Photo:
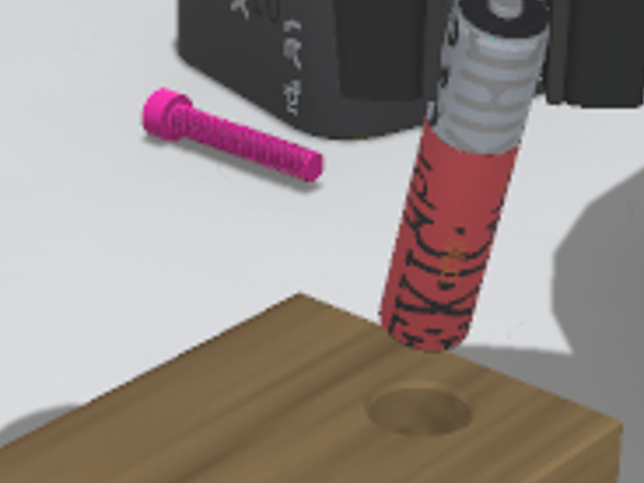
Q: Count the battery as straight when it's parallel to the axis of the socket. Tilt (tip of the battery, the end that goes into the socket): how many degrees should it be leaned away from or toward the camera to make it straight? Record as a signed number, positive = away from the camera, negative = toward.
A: -14°
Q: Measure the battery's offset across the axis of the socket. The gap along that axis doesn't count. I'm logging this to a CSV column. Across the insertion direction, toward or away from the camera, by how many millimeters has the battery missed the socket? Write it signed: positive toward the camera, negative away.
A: -4
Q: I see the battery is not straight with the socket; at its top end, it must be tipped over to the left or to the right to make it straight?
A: It must be tipped to the left.
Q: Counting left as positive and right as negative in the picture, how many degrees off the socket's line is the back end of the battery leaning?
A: -9°
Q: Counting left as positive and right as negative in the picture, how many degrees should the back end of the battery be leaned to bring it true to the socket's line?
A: 9°
